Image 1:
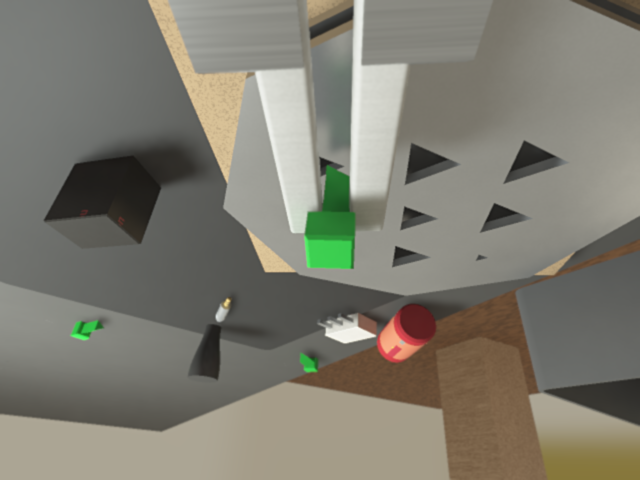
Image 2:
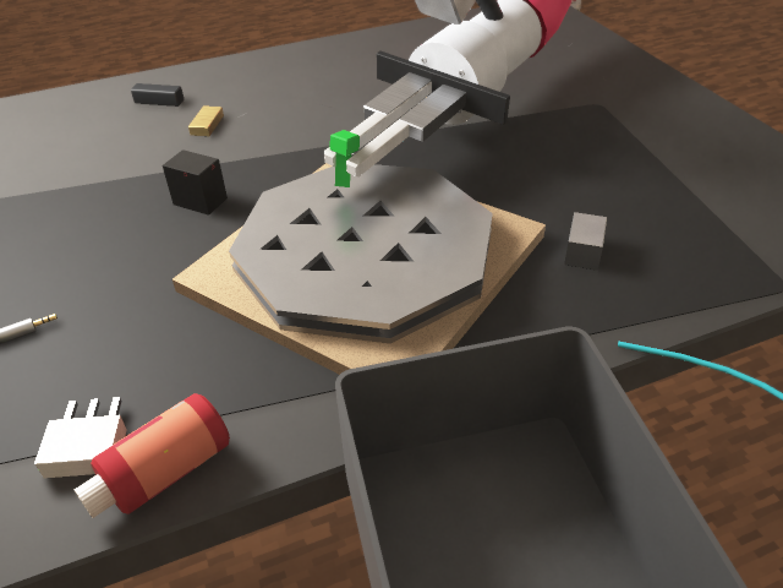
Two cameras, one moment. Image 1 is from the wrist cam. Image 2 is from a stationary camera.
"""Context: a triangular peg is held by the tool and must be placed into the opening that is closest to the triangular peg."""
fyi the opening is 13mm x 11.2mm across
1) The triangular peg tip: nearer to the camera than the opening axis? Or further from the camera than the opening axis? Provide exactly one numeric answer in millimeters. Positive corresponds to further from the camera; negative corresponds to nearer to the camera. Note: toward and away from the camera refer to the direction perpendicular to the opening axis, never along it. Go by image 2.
-0.7

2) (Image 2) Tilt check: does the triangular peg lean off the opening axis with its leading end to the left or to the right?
left

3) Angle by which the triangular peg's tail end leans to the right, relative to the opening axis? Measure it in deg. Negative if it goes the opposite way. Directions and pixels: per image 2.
7

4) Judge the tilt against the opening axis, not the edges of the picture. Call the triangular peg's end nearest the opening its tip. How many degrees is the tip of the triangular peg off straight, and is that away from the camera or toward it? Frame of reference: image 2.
9°, toward the camera
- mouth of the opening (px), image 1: (324,166)
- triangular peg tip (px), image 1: (335,177)
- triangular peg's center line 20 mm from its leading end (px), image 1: (332,215)
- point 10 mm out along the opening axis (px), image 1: (323,187)
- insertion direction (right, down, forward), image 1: [0.06, -0.84, 0.54]
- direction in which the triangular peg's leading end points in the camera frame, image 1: [0.08, -0.72, 0.69]
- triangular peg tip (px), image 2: (343,185)
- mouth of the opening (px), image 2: (336,194)
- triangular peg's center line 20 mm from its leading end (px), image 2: (344,158)
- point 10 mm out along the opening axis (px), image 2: (335,182)
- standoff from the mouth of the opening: 7.9 mm
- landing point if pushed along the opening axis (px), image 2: (343,194)
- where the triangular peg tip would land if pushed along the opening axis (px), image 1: (336,161)

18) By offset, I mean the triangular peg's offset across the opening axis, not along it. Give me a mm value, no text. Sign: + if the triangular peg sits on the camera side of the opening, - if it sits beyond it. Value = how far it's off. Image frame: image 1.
3.2

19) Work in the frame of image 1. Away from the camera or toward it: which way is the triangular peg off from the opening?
toward
